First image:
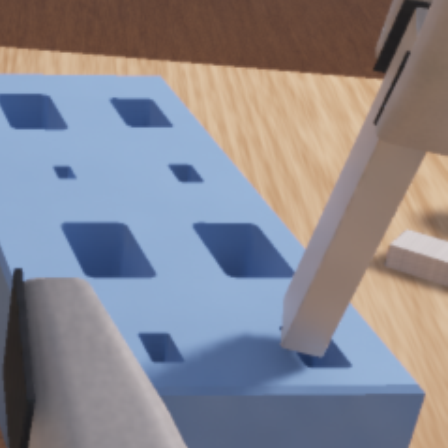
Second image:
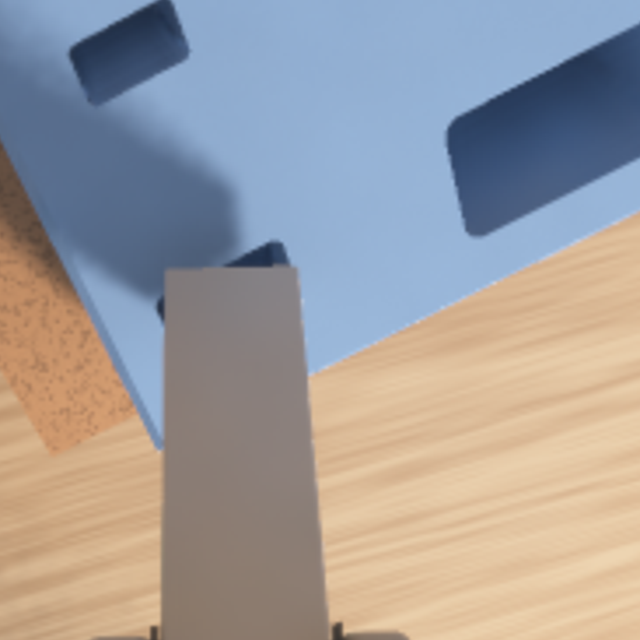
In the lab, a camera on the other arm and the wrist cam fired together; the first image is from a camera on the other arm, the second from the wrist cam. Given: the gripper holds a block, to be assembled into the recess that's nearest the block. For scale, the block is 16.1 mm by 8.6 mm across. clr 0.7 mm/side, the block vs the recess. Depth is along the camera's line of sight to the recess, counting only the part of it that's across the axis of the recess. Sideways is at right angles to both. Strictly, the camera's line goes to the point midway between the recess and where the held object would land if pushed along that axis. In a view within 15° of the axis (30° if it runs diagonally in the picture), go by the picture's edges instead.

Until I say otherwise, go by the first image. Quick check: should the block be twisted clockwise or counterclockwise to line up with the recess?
counterclockwise

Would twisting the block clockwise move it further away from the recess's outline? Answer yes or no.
Yes

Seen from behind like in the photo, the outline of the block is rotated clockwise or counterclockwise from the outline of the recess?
clockwise

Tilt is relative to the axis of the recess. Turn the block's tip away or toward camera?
toward

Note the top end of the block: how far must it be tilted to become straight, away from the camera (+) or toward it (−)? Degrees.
14°

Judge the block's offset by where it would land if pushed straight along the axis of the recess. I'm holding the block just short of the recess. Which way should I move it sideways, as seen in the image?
Right.

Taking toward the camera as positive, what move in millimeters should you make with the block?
-1.6 mm

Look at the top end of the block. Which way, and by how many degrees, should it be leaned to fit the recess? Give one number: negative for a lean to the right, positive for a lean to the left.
+9°

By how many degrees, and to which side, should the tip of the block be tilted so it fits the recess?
9° to the right
